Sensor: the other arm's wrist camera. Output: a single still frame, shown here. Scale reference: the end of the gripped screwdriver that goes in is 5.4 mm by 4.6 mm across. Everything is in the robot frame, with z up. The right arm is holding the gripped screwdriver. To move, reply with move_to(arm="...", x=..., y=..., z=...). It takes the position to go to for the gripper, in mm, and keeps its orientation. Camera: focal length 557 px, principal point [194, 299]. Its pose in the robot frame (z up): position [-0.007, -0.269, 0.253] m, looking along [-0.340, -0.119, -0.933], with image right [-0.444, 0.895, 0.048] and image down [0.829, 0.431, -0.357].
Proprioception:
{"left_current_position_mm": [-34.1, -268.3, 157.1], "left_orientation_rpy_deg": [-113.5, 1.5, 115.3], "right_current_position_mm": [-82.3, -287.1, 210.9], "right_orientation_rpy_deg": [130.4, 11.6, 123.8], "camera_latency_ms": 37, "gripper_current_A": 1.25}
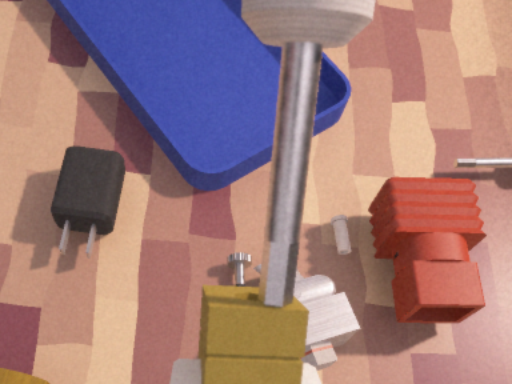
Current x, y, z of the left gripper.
[-34.1, -268.3, 157.1]
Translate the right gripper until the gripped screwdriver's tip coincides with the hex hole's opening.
move_to(arm="right", x=-83.4, y=-290.9, z=206.4)
